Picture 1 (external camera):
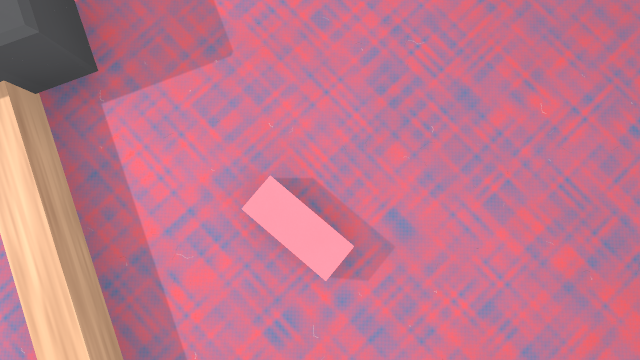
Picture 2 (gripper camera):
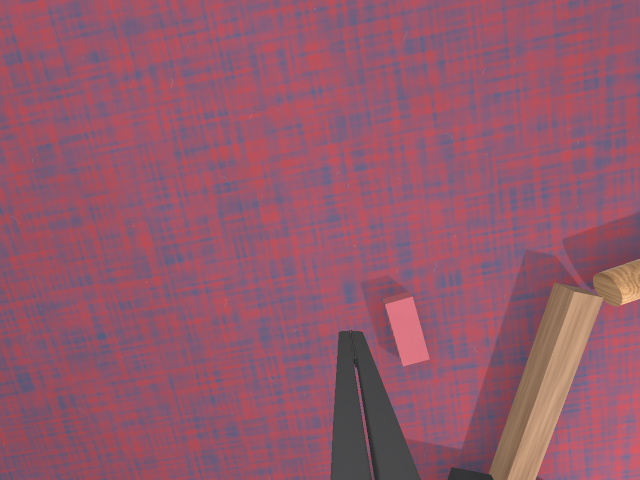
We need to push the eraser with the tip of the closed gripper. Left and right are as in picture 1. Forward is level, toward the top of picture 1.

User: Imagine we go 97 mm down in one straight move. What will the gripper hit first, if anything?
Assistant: Nothing
